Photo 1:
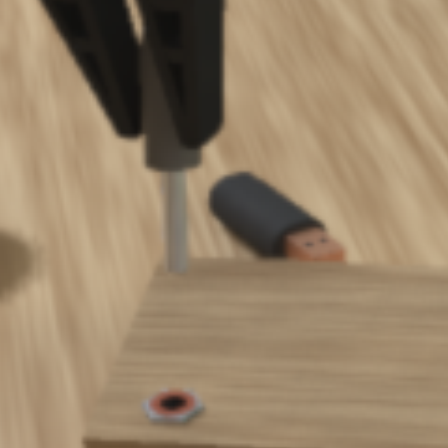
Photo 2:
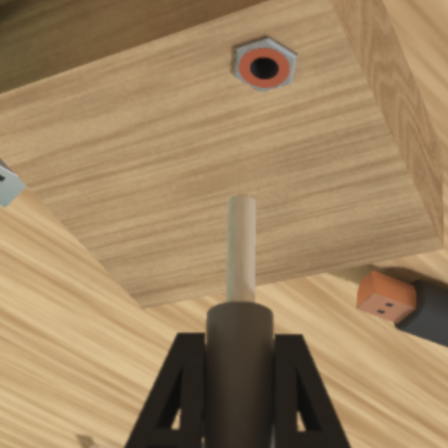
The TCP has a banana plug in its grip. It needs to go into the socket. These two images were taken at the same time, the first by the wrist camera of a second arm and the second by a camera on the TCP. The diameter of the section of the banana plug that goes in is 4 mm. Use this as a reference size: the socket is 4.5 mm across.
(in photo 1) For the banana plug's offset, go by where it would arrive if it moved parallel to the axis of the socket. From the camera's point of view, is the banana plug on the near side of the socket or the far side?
The far side.

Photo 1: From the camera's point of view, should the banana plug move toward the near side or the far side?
Toward the near side.

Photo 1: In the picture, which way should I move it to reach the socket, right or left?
left

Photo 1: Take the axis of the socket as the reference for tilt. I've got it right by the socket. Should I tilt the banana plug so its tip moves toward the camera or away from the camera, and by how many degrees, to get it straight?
Tip away from the camera, 10.1°

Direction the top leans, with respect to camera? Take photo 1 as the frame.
Away from the camera.

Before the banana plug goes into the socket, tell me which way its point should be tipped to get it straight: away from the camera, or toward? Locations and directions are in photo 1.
Away

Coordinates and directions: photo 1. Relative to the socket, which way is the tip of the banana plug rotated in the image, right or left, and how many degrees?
Left, 2.2 degrees

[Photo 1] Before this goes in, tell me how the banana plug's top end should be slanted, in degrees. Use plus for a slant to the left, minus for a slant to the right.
+2.2°

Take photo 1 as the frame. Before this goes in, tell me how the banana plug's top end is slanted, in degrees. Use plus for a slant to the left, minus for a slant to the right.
-2.2°
